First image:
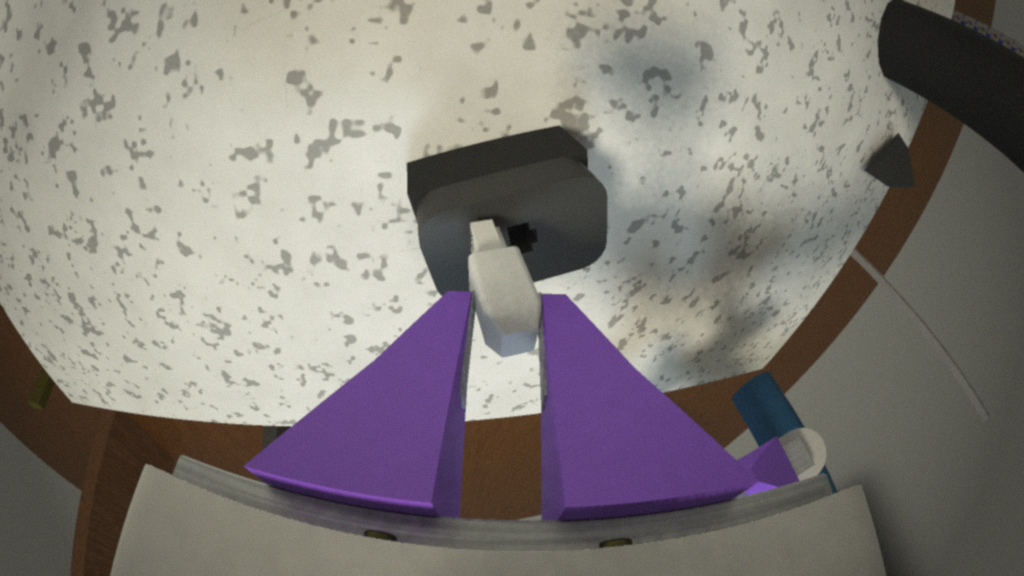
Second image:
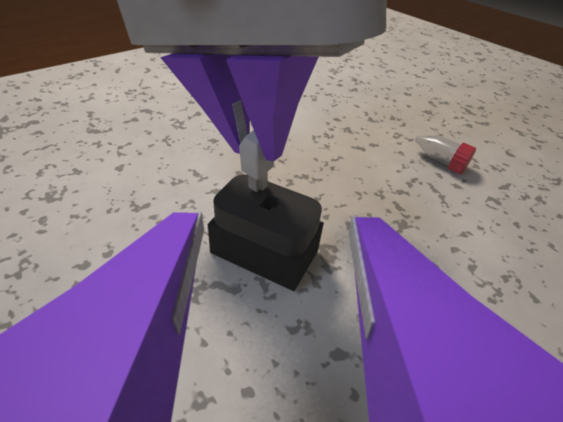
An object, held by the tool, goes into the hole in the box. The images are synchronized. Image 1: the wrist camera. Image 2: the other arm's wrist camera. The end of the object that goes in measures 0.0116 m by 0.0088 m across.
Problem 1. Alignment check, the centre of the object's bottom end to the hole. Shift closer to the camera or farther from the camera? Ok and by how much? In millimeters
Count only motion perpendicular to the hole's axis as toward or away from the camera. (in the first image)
10 mm farther
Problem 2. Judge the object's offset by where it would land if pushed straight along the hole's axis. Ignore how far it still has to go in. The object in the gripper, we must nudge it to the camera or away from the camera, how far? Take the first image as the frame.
Away from the camera, 10 mm.
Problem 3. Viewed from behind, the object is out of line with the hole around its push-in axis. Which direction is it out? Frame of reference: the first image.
Clockwise
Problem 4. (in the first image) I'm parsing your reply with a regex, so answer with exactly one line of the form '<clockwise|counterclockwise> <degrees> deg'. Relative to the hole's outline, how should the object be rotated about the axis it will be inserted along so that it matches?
counterclockwise 10 deg
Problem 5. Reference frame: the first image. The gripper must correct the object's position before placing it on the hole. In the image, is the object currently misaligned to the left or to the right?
To the left
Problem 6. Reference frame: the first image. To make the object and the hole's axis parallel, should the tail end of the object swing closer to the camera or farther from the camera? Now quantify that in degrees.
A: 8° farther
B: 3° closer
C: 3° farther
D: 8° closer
D
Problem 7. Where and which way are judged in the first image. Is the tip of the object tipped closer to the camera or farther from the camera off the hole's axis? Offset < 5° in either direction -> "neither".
Closer
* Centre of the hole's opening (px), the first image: x=520, y=239
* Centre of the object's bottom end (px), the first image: x=481, y=234
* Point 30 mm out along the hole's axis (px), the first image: x=548, y=300
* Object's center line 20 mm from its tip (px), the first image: x=497, y=282
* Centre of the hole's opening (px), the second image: x=269, y=202
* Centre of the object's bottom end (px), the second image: x=258, y=184
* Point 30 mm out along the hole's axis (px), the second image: x=271, y=163
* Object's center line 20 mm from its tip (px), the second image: x=257, y=162
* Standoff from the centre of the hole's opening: 3 mm
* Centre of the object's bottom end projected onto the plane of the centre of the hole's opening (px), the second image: x=258, y=188
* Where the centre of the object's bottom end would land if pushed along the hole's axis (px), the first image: x=479, y=229
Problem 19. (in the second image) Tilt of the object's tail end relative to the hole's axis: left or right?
Left
